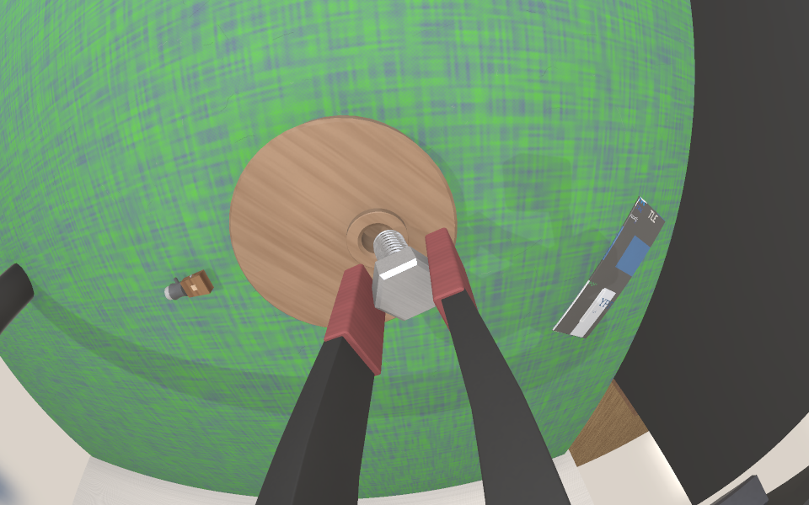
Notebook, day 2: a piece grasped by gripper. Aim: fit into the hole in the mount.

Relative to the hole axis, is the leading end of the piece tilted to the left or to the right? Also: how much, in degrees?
7° left
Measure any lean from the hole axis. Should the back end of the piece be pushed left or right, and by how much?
Left, 7°
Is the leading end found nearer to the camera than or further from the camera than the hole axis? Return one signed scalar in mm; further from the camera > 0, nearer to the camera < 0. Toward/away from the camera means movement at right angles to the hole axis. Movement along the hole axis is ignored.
-3
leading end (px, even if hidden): (388, 243)
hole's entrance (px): (377, 241)
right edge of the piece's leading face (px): (403, 241)
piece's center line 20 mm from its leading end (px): (397, 264)
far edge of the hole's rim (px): (379, 255)
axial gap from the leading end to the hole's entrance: 11 mm
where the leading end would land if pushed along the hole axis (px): (387, 234)
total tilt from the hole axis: 7°
